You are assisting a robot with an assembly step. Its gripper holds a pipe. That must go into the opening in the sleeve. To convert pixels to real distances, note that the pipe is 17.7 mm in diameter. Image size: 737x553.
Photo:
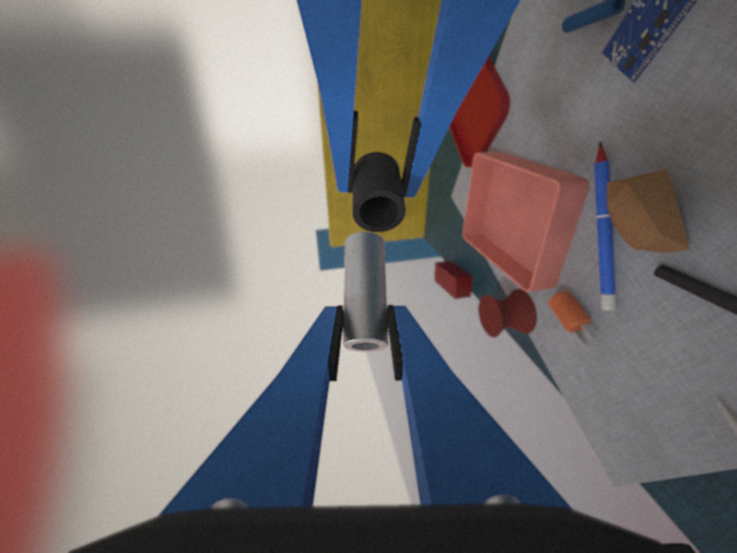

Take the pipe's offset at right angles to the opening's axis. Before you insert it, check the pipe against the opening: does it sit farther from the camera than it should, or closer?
Farther
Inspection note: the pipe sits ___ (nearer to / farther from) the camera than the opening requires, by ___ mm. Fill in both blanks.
Farther from, 6.9 mm
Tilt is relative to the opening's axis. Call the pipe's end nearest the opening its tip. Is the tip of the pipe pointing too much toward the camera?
Yes
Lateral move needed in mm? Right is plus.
7.2 mm
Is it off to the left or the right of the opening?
left
